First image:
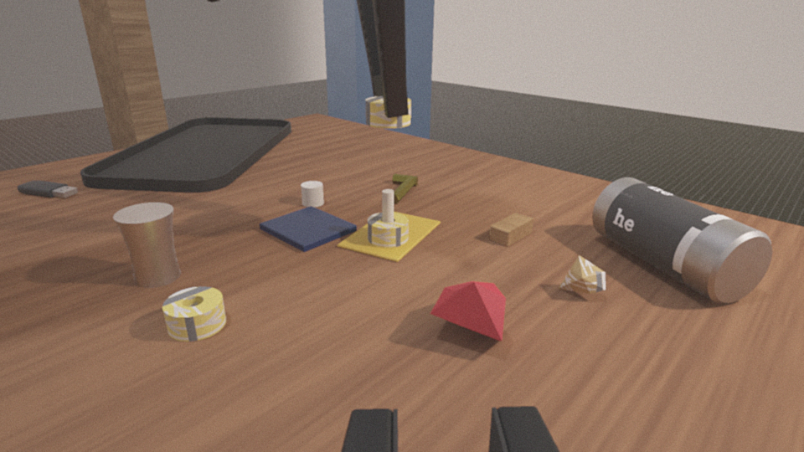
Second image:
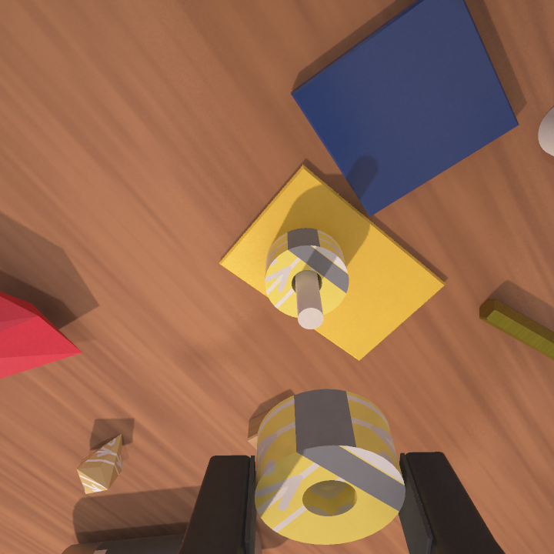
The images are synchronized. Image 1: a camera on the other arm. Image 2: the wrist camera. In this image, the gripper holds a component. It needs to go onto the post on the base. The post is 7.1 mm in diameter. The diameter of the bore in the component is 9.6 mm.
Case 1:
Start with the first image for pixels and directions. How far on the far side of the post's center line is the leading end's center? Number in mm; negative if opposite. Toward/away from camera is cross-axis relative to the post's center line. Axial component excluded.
0
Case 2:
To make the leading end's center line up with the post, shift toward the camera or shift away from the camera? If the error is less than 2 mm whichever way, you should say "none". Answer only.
none
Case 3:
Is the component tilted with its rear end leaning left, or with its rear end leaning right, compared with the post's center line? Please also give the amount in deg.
0 degrees
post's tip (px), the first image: (388, 191)
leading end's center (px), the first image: (388, 123)
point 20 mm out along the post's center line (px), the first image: (388, 160)
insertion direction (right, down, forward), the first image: [-0.01, 0.91, 0.41]
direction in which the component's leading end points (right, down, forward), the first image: [-0.01, 0.91, 0.41]
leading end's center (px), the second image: (323, 438)
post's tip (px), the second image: (310, 318)
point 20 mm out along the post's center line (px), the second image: (315, 365)
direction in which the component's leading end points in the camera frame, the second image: [-0.02, -0.48, 0.88]
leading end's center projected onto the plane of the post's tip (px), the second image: (310, 318)
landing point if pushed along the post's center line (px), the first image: (388, 191)
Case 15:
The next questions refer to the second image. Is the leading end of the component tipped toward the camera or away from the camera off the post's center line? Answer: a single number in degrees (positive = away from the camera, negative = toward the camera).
0
